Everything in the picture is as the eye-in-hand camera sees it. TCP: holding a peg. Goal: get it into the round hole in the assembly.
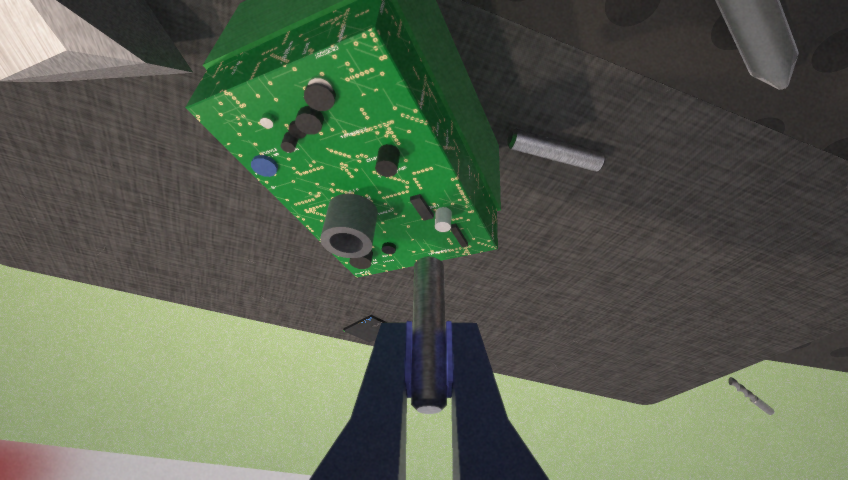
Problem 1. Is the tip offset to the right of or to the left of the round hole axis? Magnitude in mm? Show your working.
Tip at [428, 261], round hole at [346, 243]
Gap along the axis ≈ 10.6 mm
Pushed straight in, it lands at [431, 231]
Its miss has a component of 82.3 px right
Scale that way ≈ 3.44 px/mm
Offset = 82.3 / 3.44 = 23.9 mm
So: Right, 23.9 mm
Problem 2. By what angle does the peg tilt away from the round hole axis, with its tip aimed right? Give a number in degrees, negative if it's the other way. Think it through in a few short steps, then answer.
Tip at [428, 261]
30 mm back along its center line: [429, 368]
If it were straight, that would be at [420, 368]
The difference has a component of 8.5 px right
At about 4.27 px/mm, that's 8.5 / 4.27 = 2.0 mm
Its tail end leans asin(2.0 / 30) = 4° that way, so its tip points left
So: -4
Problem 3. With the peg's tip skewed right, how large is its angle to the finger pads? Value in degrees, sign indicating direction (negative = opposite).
0
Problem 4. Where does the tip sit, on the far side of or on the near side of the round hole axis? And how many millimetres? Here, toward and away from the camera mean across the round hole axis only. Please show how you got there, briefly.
Tip at [428, 261], round hole at [346, 243]
Gap along the axis ≈ 10.6 mm
Pushed straight in, it lands at [431, 231]
Its miss has a component of 24.2 px to the near side
Scale that way ≈ 2.05 px/mm
Offset = 24.2 / 2.05 = 11.8 mm
So: Near side, 11.8 mm
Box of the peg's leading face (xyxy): [418, 256, 439, 267]
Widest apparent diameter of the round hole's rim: 34 px
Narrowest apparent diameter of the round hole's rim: 19 px
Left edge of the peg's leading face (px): [418, 261]
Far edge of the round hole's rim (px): [346, 252]
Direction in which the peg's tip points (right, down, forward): [0.00, -0.80, 0.60]
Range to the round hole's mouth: 14.6 cm
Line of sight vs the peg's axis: 56°
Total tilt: 4°
